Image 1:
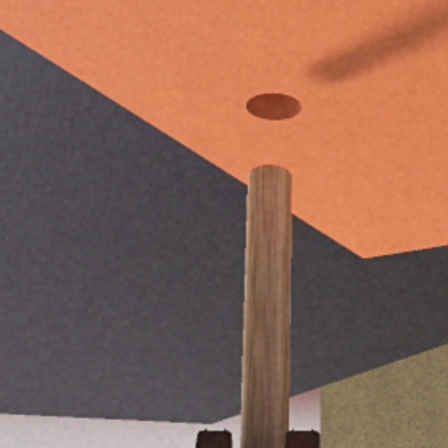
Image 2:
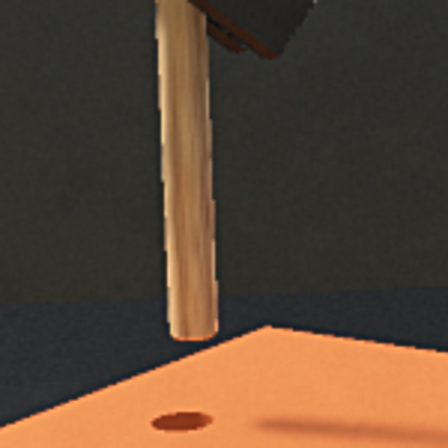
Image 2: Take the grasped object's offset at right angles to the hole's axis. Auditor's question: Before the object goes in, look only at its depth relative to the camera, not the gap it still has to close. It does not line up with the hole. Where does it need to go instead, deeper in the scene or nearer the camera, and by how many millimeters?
Nearer the camera, 0.8 mm
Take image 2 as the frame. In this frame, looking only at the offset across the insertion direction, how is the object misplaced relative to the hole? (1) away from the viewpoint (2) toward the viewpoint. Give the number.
1
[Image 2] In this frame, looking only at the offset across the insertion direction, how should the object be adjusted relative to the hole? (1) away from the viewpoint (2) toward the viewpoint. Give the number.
2
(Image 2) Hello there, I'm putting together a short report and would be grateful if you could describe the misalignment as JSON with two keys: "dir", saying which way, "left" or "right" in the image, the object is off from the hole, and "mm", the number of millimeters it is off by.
{"dir": "right", "mm": 1.6}
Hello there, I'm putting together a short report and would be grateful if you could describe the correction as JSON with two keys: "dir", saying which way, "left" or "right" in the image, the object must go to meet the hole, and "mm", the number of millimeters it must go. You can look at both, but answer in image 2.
{"dir": "left", "mm": 1.6}
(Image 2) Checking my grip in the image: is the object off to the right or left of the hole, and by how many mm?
Right, 1.6 mm
